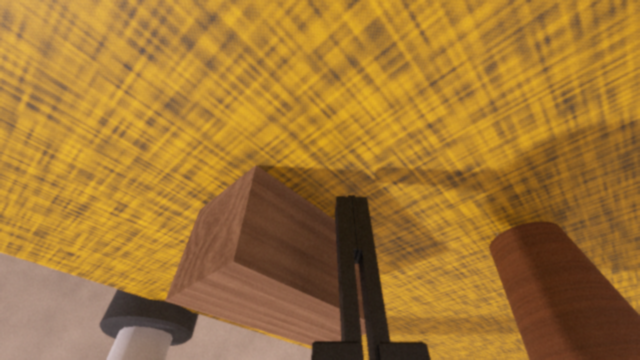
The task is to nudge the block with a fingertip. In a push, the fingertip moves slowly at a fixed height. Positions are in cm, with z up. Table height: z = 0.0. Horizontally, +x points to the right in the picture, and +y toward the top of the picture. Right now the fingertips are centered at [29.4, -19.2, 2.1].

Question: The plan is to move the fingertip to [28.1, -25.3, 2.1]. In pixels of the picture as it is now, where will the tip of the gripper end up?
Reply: [323, 261]

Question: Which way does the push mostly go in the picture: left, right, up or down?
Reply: down

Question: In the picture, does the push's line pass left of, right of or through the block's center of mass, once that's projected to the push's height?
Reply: Right of it

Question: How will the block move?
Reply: It slides, and turns clockwise by about 25° (seen from above).
